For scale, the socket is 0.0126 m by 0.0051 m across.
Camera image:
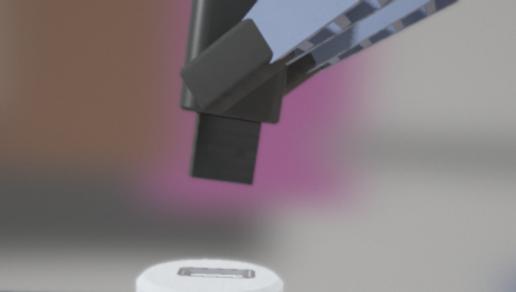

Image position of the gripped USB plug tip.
[220, 180]
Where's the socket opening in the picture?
[216, 272]
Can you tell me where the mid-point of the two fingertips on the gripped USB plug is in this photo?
[223, 95]
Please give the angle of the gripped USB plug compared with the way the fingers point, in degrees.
48°
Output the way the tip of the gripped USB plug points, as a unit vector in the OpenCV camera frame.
[-0.15, 0.97, 0.20]
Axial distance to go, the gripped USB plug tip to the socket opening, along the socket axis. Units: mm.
16 mm
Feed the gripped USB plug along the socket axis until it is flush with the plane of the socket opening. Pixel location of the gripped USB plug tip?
[218, 262]
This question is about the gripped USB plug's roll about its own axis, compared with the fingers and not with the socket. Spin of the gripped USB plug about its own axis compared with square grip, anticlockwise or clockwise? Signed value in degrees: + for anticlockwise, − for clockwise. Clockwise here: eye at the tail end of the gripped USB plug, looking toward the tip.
+30
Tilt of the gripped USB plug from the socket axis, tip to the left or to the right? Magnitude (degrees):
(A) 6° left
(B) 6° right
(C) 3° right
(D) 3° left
A
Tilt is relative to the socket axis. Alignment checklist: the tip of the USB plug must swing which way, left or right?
right
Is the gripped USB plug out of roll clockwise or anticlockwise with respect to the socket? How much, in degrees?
anticlockwise, 14°
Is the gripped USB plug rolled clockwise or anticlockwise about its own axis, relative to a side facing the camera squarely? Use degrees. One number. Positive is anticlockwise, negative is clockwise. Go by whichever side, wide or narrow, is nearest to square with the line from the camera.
+11
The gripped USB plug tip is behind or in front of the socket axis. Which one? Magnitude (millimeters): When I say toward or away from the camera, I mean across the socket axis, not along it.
behind, 8 mm
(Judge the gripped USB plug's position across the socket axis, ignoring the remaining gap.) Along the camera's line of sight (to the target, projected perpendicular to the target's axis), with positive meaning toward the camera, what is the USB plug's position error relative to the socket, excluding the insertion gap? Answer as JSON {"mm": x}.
{"mm": -8}
